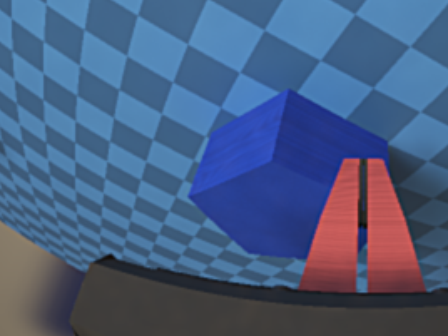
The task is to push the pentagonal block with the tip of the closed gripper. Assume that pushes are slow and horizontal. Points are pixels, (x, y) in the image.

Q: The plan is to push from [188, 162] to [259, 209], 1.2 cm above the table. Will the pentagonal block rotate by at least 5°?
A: Yes
